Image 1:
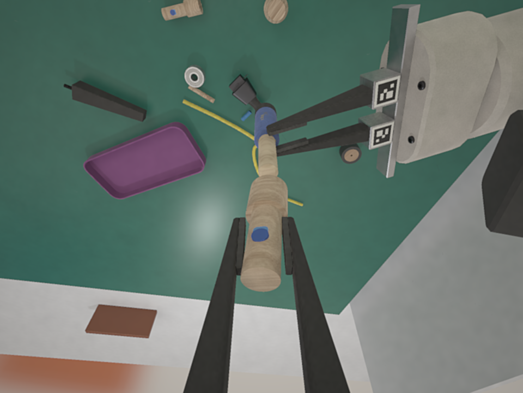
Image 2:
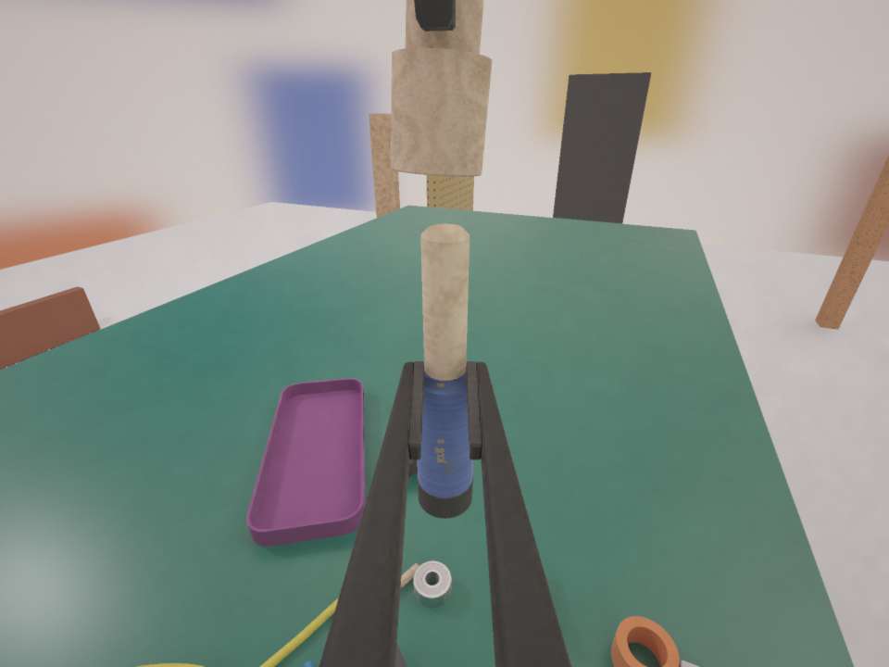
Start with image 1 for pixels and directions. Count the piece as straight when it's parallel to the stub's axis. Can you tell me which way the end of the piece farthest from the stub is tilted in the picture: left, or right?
Left
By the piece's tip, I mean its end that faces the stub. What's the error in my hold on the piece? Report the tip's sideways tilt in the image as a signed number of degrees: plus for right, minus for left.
5°
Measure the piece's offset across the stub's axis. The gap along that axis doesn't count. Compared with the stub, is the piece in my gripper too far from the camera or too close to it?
It's too far from the camera.
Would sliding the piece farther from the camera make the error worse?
Yes
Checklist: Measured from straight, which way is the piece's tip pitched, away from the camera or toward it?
The tip is pitched 3° away from the camera.
